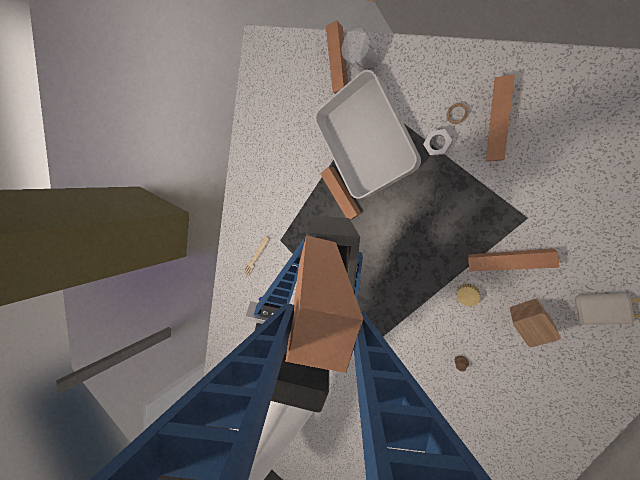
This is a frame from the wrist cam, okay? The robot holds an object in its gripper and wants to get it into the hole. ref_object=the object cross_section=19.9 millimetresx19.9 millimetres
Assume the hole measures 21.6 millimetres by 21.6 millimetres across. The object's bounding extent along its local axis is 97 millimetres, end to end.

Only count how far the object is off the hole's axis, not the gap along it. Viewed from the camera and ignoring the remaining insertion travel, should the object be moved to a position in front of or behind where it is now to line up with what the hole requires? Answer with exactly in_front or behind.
behind

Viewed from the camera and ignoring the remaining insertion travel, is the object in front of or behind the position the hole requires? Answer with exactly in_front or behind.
in_front

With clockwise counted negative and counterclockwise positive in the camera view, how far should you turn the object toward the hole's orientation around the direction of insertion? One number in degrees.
+9°

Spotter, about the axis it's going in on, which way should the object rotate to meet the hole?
Counterclockwise

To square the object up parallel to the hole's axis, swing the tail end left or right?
left

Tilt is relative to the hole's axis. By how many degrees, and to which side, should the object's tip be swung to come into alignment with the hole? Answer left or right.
3 degrees, right

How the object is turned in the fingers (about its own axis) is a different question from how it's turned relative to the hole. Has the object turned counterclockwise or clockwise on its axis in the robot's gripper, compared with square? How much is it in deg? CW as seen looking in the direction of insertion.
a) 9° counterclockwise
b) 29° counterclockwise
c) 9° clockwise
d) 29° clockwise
c

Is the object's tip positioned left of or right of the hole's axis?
left

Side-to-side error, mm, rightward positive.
-10.5 mm
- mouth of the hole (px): (333, 260)
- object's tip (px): (317, 253)
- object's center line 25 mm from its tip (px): (318, 265)
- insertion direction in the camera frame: [0.02, -0.23, 0.97]
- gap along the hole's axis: 4.0 mm
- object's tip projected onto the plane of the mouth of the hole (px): (317, 251)
